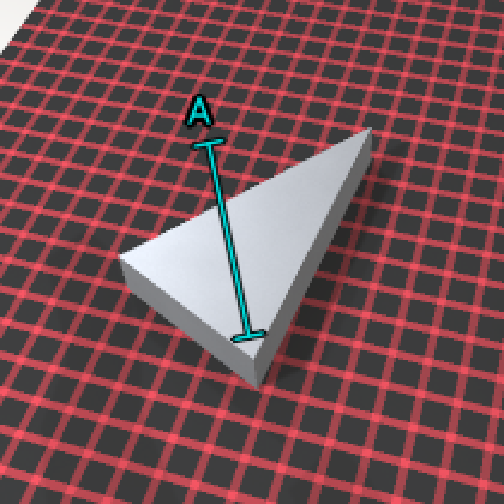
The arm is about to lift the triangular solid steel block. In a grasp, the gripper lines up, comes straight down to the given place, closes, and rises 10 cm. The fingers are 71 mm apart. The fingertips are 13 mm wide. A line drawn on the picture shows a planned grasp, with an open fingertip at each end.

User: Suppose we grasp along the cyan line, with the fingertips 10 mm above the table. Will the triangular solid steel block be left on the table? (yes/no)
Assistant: yes
